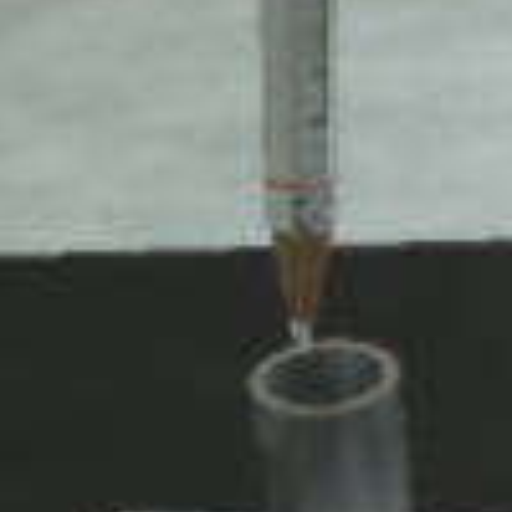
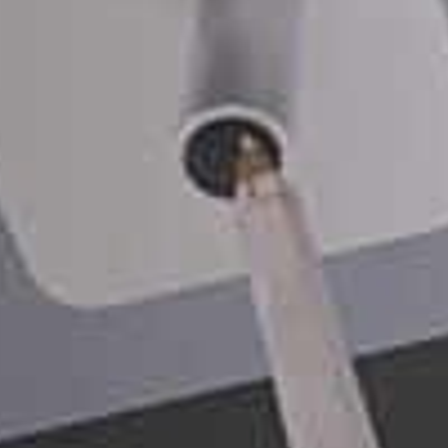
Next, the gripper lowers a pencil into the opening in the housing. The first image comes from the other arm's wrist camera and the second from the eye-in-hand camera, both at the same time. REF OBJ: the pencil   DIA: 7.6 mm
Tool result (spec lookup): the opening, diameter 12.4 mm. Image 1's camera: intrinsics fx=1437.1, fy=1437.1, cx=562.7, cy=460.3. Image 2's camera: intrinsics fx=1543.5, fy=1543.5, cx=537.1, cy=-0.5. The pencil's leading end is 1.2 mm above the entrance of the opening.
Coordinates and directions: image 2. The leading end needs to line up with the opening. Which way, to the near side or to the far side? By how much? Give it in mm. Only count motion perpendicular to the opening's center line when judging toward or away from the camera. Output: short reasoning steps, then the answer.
Image 2: leading end at [246, 139], opening at [232, 159]
Image 1: leading end at [302, 352], opening at [324, 376]
Let g be the gap along the axis, d the offset away from image 2's camera, and s the offset to the right in image 2
s ≈ 1.4 mm
In image 2 it looks -2.5 mm out along the axis: 0.54 g + 0.84 d - 0.01 s = -2.5
In image 1 it looks 2.8 mm out along the axis: 0.88 g - 0.32 d + 0.36 s = 2.8
Solving: g = 1.2 mm, d = -3.8 mm
So: far side, 3.8 mm
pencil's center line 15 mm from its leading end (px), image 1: [301, 210]
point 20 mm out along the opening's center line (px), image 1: [301, 194]
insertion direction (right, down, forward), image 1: [0.02, 0.84, 0.54]
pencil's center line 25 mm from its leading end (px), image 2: [280, 258]
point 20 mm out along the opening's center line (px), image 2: [220, 255]
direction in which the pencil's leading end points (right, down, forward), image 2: [-0.31, -0.44, 0.84]
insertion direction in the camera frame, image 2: [-0.11, -0.45, 0.89]
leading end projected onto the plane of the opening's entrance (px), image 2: [247, 134]
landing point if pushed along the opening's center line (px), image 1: [304, 362]
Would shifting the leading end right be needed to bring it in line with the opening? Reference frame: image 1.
yes
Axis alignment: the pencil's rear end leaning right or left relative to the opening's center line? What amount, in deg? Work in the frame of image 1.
right, 7°
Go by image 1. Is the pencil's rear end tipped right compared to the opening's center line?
yes
